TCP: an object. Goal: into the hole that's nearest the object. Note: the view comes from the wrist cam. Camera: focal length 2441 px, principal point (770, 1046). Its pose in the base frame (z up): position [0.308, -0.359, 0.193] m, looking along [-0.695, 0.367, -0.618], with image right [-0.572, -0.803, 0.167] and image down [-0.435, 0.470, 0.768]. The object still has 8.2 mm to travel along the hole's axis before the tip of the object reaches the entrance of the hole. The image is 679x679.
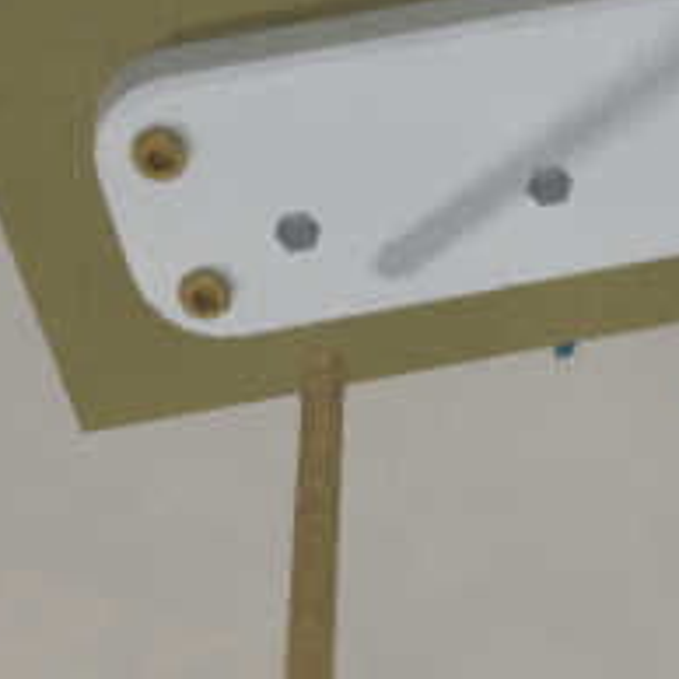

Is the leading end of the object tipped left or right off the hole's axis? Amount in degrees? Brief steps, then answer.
Leading end at (324, 361)
30 mm back along its center line: (313, 577)
If it were straight, that would be at (345, 596)
The difference has a component of 30.2 px left
At about 13.43 px/mm, that's 30.2 / 13.43 = 2.2 mm
Its rear end leans asin(2.2 / 30) = 4° that way, so its leading end points right
So: right, 4 degrees
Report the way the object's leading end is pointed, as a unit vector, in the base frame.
[-0.10, -0.02, -1.00]
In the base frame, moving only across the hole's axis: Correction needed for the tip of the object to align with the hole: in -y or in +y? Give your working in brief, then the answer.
Move right ≈ -1.3 mm, along [-0.64, -0.77, 0.00]
Move away from the camera ≈ -7.0 mm, along [-0.77, 0.64, 0.00]
y: -1.3 × -0.77 + -7.0 × 0.64 = -3.5 mm
So: -y
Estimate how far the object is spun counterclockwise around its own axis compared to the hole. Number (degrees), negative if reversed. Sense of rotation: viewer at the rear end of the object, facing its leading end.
-6
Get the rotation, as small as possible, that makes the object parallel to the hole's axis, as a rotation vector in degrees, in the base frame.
[1, -5, 0]
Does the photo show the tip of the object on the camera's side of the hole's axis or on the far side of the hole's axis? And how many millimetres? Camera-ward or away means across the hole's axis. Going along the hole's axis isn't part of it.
far side, 7.0 mm
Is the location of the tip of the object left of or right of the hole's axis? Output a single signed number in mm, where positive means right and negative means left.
1.3
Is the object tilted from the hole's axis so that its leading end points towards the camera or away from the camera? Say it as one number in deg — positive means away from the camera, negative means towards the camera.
4
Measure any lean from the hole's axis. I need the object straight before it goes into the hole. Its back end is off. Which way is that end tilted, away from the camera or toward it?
Toward the camera.
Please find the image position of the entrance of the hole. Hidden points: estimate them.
(297, 232)
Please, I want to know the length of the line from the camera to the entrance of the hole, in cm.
21.8 cm
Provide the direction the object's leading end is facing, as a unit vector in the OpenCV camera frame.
[-0.10, -0.73, 0.68]
